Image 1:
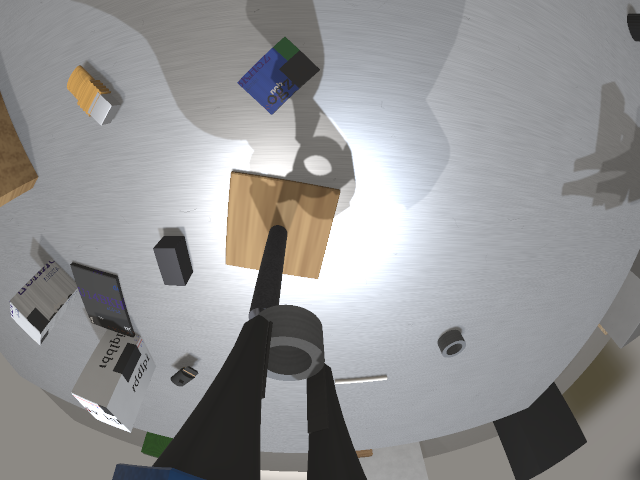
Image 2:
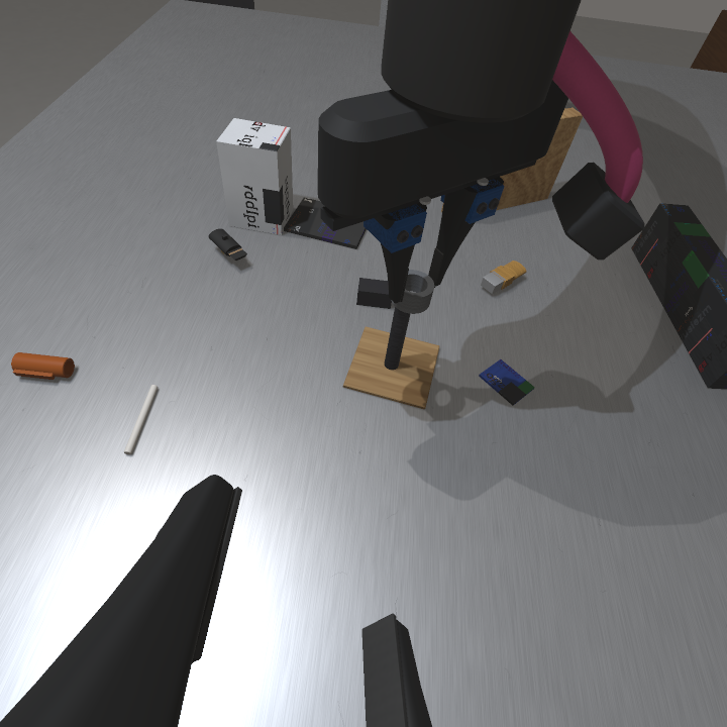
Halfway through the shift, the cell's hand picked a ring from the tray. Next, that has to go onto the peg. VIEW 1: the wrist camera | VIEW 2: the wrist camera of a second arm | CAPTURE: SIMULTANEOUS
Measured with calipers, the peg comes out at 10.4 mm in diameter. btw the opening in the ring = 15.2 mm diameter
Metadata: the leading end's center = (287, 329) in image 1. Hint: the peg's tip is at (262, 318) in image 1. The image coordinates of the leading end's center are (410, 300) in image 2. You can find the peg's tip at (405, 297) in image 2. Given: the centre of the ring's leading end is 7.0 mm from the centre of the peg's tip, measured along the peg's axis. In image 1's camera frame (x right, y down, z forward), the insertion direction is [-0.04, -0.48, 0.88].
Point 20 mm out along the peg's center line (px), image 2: (410, 271)
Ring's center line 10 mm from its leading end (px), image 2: (413, 287)
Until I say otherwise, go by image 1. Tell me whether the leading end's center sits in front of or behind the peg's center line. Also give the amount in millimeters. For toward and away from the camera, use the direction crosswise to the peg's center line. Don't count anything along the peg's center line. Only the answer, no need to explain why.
In front, 3.6 mm
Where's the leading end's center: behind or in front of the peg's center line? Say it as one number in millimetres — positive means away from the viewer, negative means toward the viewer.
-3.6
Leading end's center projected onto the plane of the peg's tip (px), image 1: (288, 314)
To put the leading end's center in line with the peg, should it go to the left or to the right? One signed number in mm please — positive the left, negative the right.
8.9
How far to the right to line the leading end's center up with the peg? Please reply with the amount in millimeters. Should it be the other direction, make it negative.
-8.9
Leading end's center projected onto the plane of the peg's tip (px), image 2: (408, 308)
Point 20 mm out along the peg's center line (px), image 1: (255, 364)
